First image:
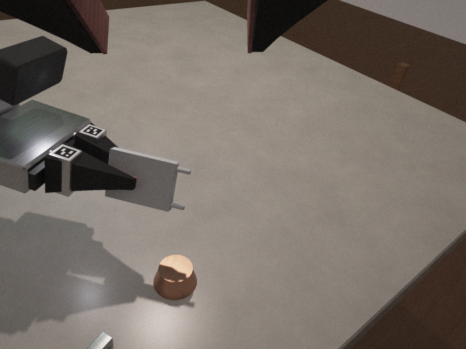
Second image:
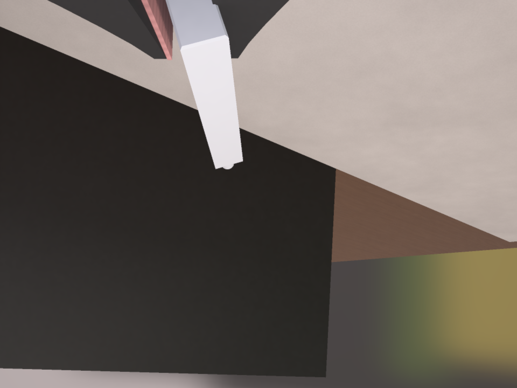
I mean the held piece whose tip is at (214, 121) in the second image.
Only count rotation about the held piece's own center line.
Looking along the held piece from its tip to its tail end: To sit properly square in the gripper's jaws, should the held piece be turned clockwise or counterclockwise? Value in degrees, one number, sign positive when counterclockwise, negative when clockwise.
17
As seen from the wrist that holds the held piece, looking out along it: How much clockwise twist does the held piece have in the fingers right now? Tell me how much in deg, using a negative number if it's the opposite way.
-17
